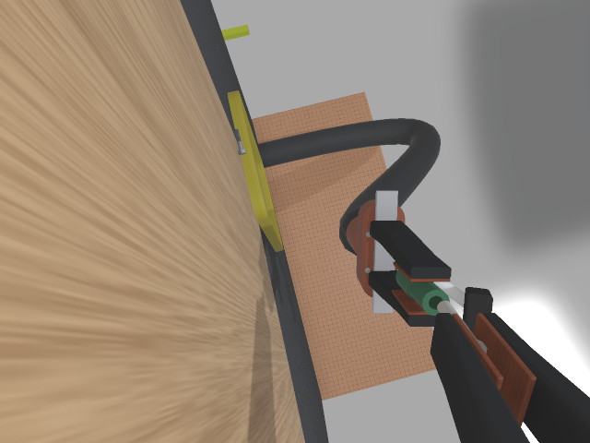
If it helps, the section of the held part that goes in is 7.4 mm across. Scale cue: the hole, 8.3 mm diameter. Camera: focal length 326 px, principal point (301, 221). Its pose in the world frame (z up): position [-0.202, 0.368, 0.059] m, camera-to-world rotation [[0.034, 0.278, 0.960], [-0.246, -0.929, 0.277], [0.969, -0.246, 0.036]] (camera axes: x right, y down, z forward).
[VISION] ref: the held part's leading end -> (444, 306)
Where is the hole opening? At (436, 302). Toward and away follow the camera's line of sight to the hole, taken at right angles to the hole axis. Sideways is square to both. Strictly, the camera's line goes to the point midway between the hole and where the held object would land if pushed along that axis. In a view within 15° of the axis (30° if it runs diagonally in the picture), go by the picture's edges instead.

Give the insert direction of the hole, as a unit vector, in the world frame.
[0.91, 0.41, 0.07]
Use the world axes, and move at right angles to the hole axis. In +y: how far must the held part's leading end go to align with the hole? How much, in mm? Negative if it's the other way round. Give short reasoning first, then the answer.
Move down in the image ≈ 1.6 mm, along [0.28, -0.47, -0.84]
Move away from the camera ≈ 2.8 mm, along [0.31, -0.78, 0.54]
y: 1.6 × -0.47 + 2.8 × -0.78 = -2.9 mm
=> -2.9
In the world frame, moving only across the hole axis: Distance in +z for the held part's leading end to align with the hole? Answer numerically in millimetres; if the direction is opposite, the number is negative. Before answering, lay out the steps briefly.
Move down in the image ≈ 1.6 mm, along [0.28, -0.47, -0.84]
Move away from the camera ≈ 2.8 mm, along [0.31, -0.78, 0.54]
z: 1.6 × -0.84 + 2.8 × 0.54 = 0.2 mm
=> +0.2
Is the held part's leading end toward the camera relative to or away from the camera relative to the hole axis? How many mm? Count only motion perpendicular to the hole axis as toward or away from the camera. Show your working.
Tip at (444, 306), hole at (436, 302)
Gap along the axis ≈ 12.3 mm
Pushed straight in, it lands at (434, 297)
Its miss has a component of 4.6 px toward the camera
Scale that way ≈ 1.67 px/mm
Offset = 4.6 / 1.67 = 2.8 mm
=> Toward, 2.8 mm
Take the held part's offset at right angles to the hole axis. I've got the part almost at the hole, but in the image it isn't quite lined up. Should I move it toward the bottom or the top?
bottom
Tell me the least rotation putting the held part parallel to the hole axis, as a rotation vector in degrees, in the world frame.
[-1, 3, -11]
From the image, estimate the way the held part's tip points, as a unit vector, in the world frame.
[0.81, 0.58, 0.12]
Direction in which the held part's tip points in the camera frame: [0.01, -0.34, 0.94]
